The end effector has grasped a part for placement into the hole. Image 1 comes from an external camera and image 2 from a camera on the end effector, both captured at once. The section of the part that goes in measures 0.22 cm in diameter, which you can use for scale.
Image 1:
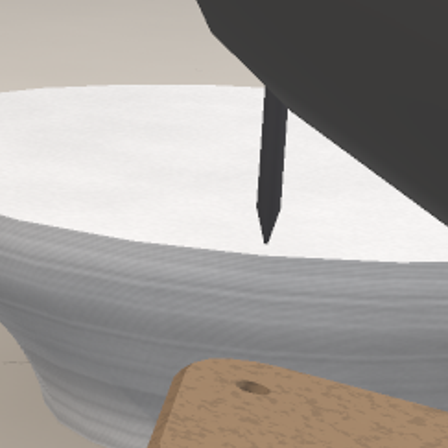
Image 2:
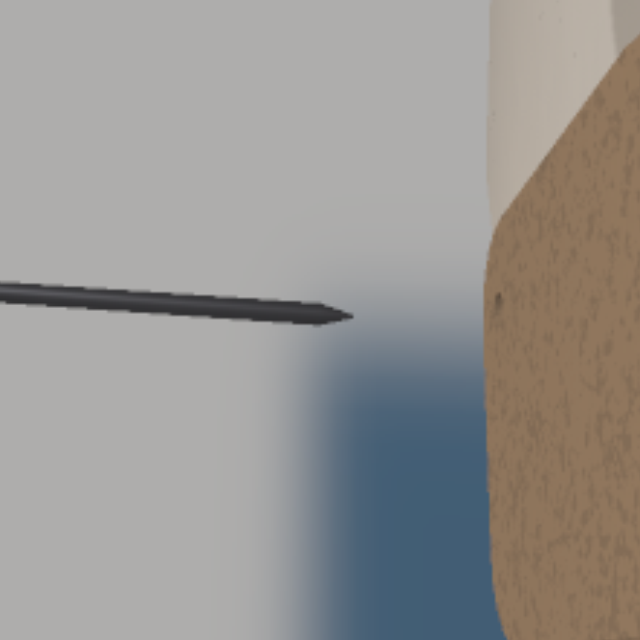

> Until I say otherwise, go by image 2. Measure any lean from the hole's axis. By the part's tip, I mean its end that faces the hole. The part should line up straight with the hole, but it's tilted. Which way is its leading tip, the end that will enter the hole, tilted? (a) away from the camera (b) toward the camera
b

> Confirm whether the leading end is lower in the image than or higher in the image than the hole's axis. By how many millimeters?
lower, 1.6 mm

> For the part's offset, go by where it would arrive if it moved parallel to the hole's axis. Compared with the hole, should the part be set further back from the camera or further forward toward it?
Further forward

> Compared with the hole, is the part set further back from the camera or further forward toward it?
Further back

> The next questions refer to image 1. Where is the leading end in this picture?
[266, 244]

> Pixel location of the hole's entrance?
[252, 387]

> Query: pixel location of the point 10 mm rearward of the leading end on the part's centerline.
[273, 134]

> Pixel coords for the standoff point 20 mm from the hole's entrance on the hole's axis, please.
[307, 180]

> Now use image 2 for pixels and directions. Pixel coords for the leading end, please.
[353, 316]

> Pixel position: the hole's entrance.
[498, 310]

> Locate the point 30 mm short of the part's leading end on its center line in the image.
[60, 296]

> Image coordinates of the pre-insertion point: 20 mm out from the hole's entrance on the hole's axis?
[291, 295]

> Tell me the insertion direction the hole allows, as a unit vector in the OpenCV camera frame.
[1.00, 0.07, -0.04]

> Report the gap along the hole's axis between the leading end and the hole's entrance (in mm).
13.6 mm

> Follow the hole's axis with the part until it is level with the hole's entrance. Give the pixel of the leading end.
[493, 327]

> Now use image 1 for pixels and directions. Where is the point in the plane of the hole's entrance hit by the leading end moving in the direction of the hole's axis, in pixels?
[229, 384]

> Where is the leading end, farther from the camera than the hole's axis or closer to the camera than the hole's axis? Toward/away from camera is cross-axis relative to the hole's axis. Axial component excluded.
closer
